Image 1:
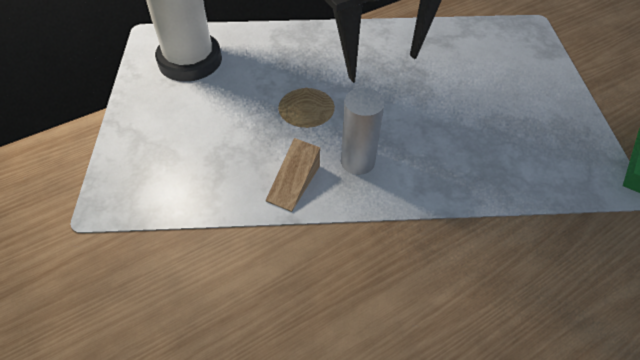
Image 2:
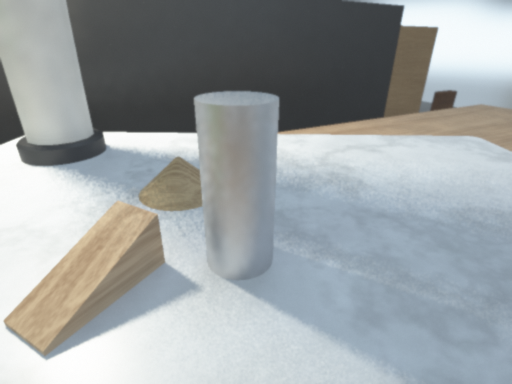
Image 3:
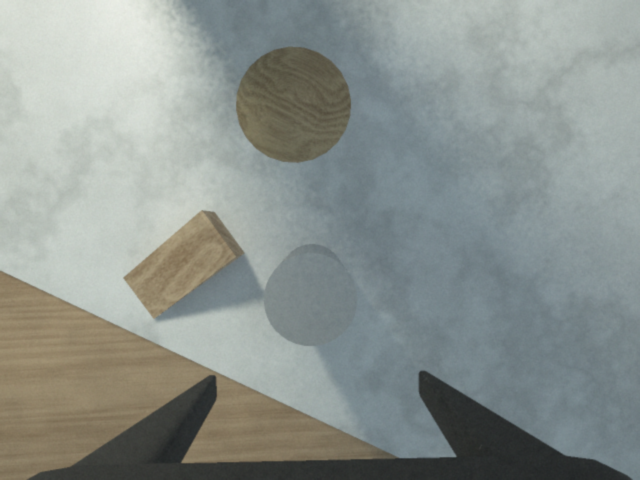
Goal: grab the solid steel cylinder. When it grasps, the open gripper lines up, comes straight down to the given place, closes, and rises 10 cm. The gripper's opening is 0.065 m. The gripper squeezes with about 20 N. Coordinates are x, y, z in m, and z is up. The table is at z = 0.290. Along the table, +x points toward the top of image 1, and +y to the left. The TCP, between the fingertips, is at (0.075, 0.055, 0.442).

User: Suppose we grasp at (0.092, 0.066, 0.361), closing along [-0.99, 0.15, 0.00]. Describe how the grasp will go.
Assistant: It's held firmly, and lifts cleanly.
